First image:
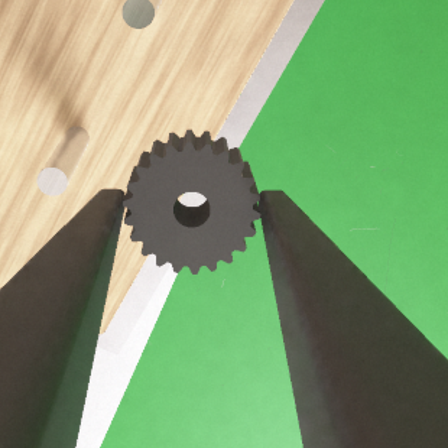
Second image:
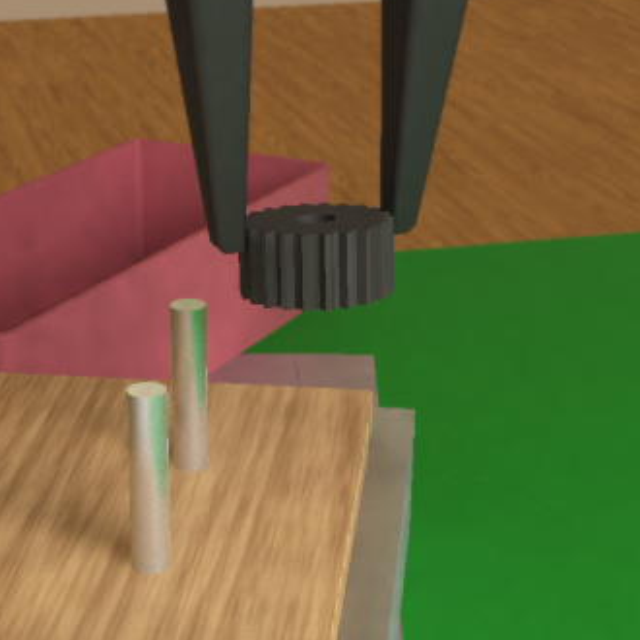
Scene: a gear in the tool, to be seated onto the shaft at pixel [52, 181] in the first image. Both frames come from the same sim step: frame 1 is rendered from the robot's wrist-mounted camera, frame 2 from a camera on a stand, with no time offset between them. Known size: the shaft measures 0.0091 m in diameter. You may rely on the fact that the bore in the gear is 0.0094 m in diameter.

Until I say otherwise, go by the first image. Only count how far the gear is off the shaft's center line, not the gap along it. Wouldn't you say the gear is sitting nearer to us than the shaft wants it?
Yes
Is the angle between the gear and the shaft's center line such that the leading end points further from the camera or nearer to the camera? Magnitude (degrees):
further, 5°
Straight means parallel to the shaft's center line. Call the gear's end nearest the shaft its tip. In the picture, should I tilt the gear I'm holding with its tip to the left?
Yes
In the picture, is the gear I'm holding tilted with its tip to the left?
No
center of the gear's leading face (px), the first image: (192, 190)
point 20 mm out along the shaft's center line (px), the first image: (37, 208)
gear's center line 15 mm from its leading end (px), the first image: (192, 207)
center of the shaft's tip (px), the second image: (146, 389)
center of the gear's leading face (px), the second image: (316, 291)
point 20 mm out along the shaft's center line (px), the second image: (144, 304)
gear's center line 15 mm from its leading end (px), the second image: (315, 226)
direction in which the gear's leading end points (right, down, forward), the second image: [0.04, 0.93, 0.36]
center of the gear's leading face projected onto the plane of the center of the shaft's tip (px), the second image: (315, 359)
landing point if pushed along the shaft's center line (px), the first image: (192, 170)
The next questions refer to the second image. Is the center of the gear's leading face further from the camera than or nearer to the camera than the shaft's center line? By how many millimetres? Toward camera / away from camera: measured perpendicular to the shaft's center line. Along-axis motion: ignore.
further, 18 mm
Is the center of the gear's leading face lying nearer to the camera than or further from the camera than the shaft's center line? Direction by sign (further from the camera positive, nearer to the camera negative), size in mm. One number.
18
